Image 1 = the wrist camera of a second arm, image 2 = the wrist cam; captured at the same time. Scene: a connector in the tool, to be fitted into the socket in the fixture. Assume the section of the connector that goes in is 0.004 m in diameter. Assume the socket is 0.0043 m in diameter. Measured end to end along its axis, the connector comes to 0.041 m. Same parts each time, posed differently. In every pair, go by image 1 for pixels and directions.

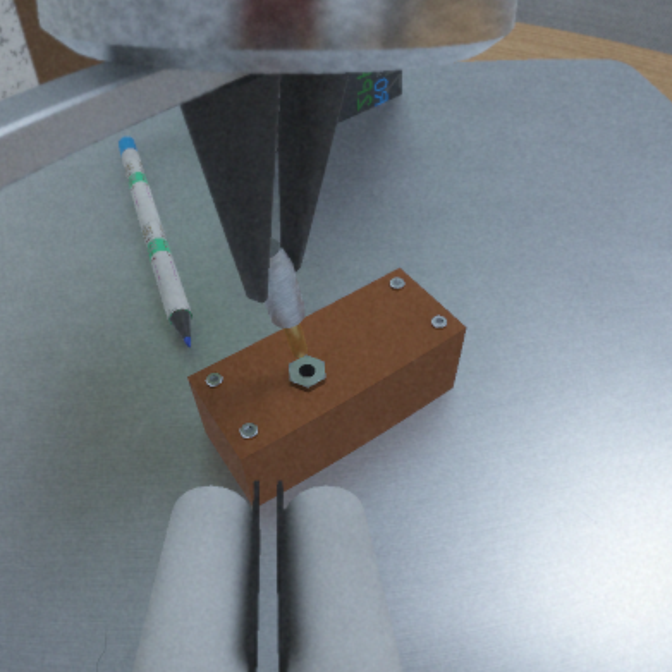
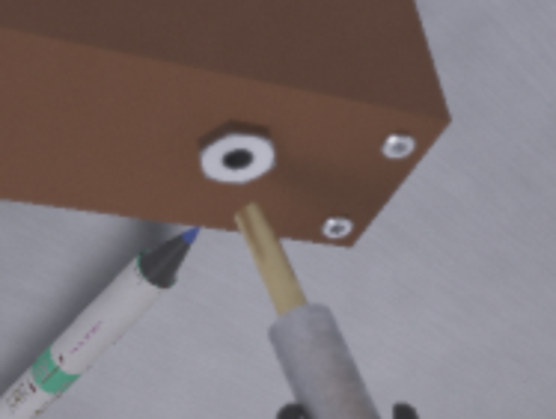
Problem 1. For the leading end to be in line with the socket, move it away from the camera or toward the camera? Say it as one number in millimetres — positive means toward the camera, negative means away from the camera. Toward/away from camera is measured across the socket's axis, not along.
0.6
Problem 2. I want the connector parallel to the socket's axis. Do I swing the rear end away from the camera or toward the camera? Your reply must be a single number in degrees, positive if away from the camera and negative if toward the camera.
9.4
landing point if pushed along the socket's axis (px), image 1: (301, 369)
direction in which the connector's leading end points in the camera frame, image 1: [0.21, 0.58, 0.78]

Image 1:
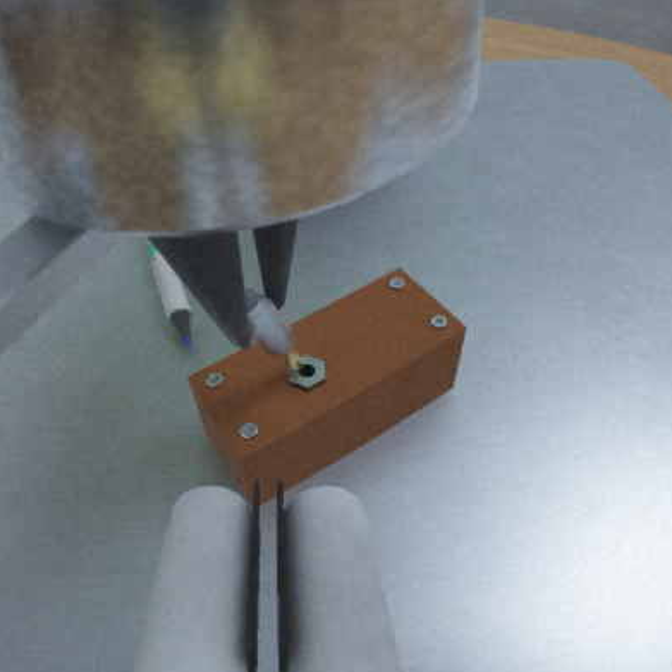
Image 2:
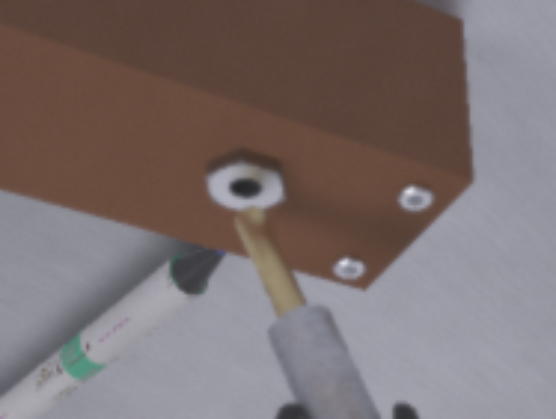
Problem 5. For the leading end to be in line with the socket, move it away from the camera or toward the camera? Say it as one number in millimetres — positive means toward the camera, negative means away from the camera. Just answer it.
1.5
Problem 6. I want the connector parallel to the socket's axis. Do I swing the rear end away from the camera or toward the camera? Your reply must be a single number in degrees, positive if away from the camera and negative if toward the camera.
19.3
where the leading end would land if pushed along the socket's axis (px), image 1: (296, 367)
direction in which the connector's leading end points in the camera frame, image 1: [0.29, 0.42, 0.86]
